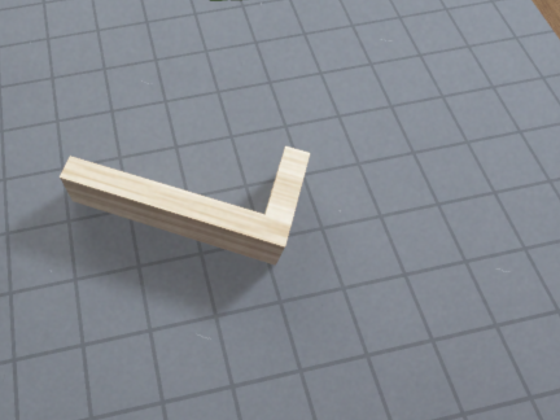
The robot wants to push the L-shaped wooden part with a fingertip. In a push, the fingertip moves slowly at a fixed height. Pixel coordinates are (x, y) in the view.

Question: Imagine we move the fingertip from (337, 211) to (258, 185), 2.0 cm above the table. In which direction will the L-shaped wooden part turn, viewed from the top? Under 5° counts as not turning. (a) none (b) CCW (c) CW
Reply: b
